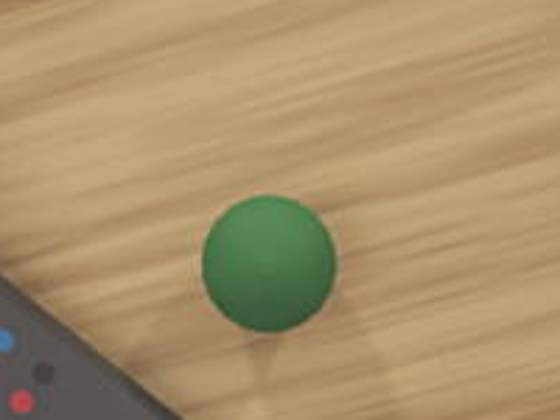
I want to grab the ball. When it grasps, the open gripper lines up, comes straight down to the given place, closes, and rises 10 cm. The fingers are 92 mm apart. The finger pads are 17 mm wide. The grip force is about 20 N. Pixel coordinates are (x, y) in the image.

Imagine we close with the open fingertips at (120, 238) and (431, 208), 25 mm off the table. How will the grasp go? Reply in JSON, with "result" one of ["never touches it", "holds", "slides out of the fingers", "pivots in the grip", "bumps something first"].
{"result": "holds"}
